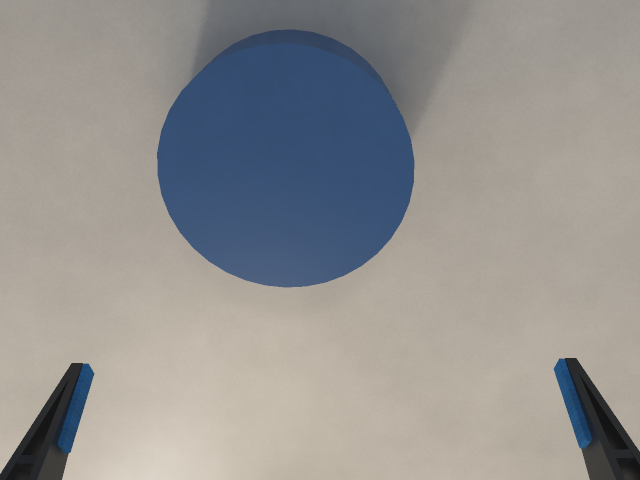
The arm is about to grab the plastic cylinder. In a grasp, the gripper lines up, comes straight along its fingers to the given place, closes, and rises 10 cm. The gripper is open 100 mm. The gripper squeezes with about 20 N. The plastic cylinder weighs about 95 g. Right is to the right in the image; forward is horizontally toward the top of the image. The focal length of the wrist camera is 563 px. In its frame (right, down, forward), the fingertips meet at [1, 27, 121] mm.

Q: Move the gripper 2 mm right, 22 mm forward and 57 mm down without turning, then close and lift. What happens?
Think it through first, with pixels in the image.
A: Open fingertips: [156, 178] and [502, 174]
Their height above the table: 16 mm
Way in: clear.
The fingers overlap it by 14 mm from their tips.
Width at the pads: 67 mm
Once gripped, the pads press on it about 5° from head-on.
Weight: about 95 g
Center of mass: [288, 160]
The pads can hold that.
Answer: It's held firmly, and lifts cleanly.

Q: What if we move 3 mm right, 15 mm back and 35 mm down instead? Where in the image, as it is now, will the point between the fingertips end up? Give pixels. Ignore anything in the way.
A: [333, 327]

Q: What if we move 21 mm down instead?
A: [322, 310]

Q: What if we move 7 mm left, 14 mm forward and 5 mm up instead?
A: [288, 324]

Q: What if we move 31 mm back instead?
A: [323, 467]
